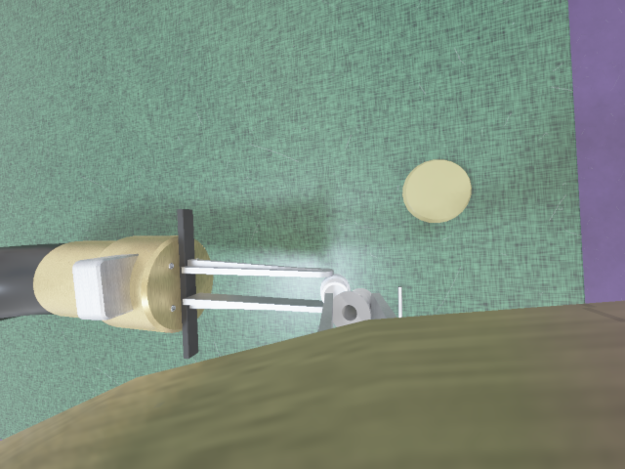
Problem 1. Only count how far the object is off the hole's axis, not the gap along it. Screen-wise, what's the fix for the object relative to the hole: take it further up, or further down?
Take it further down on the screen.

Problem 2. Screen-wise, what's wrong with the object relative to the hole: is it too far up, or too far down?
It's too far up on the screen.

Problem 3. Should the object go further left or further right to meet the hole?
left

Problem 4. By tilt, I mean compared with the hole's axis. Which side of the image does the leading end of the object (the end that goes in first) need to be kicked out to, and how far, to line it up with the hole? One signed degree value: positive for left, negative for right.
21°

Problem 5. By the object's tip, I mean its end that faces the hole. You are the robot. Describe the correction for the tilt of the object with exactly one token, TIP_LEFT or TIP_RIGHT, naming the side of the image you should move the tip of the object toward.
TIP_LEFT

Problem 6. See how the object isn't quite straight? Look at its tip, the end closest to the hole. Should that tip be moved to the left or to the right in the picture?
Left
